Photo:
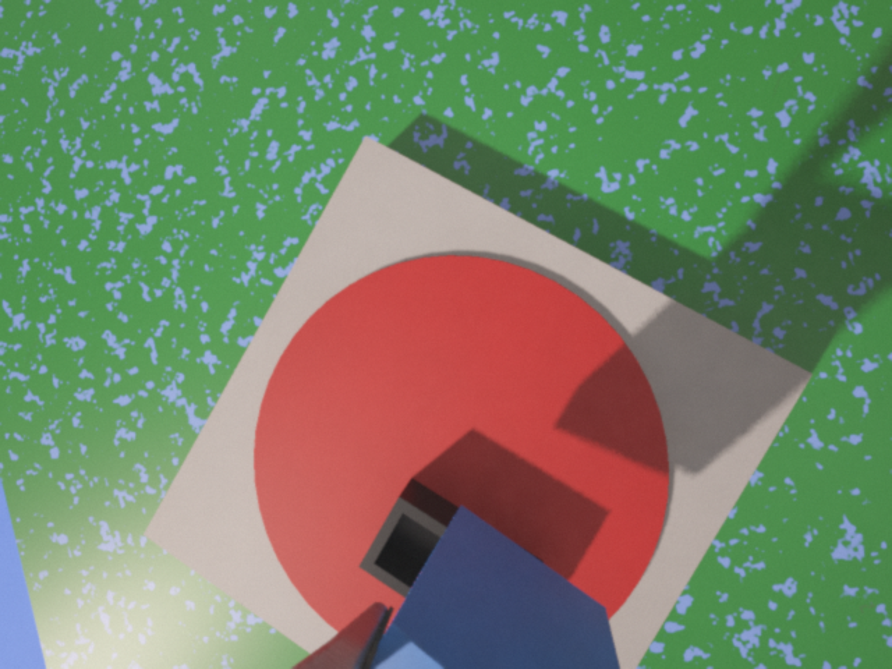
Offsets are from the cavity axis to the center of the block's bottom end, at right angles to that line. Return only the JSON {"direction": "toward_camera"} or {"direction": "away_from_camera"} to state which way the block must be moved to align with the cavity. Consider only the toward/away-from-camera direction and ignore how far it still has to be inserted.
{"direction": "away_from_camera"}
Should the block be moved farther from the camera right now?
Yes
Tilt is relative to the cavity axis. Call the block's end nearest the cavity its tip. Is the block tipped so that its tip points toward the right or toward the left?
Its tip points toward the right.
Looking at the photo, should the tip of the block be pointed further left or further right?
It should be pointed further left.
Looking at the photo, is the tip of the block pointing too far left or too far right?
It's pointing too far right.
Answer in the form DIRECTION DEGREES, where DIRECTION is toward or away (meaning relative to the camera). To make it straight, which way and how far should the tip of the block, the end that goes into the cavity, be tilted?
toward 3
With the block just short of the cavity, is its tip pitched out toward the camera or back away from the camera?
Back away from the camera
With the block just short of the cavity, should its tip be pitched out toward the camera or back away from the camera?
Out toward the camera
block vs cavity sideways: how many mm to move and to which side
15.6 mm, left
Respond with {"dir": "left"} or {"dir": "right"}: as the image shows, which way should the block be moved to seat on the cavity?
{"dir": "left"}
